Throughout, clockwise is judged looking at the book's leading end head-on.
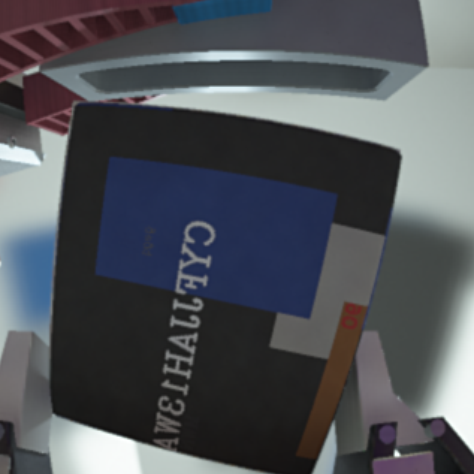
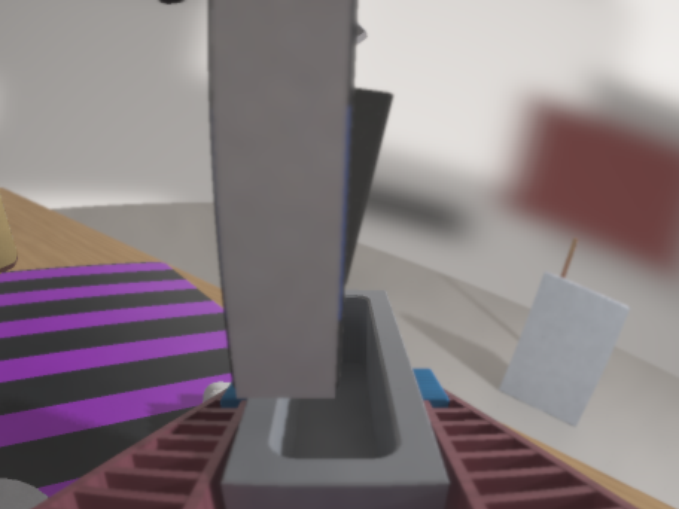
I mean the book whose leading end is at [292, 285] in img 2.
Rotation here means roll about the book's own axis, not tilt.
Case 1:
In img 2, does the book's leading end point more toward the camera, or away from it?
away
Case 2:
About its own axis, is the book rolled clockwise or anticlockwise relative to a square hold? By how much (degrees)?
10.4 degrees clockwise
